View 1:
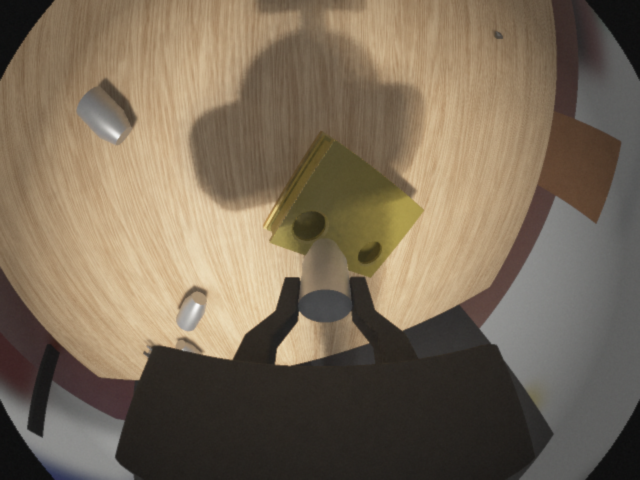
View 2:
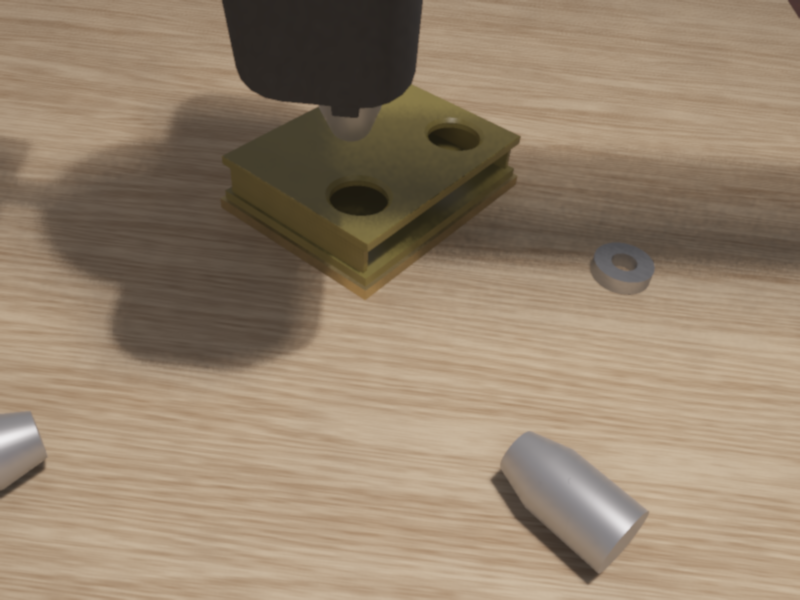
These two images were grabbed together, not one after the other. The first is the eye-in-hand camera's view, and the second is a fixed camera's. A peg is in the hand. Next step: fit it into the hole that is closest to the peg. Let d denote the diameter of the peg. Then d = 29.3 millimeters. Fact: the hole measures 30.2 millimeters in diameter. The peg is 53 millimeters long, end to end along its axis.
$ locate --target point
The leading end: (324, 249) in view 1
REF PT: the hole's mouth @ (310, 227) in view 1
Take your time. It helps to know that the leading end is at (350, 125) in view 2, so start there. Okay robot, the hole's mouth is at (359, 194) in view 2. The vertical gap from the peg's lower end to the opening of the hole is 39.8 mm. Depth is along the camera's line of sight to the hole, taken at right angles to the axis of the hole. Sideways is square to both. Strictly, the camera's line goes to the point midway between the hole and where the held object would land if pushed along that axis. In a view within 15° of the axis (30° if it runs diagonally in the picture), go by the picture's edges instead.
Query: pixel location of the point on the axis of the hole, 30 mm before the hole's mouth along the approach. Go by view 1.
(320, 247)
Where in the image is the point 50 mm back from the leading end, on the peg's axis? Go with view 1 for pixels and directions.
(325, 303)
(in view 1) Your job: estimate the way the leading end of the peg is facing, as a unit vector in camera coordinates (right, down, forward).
[0.01, -0.57, 0.82]
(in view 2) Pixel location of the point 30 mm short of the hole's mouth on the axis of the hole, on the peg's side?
(361, 144)
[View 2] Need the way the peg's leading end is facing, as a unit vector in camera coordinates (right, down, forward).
[-0.04, 0.47, 0.88]
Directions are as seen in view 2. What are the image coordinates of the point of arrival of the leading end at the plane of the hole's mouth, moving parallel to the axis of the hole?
(348, 194)
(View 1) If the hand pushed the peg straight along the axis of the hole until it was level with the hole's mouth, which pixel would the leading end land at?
(310, 222)
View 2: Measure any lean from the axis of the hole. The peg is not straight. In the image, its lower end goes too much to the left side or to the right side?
right
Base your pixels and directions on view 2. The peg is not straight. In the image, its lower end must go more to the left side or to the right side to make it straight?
left
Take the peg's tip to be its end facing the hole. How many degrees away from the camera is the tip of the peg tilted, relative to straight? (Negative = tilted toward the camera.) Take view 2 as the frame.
18°
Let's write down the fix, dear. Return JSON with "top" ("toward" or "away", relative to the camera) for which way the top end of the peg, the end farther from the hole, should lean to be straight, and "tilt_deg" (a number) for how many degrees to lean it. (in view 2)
{"top": "away", "tilt_deg": 18}
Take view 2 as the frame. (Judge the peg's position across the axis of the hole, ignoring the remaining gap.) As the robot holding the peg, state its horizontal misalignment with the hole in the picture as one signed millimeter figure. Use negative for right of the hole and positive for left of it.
+5 mm
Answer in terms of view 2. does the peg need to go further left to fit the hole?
no
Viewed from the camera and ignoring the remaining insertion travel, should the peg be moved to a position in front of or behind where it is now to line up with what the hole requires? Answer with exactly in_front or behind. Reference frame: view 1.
behind
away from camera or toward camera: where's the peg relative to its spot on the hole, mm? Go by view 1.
toward camera, 5 mm
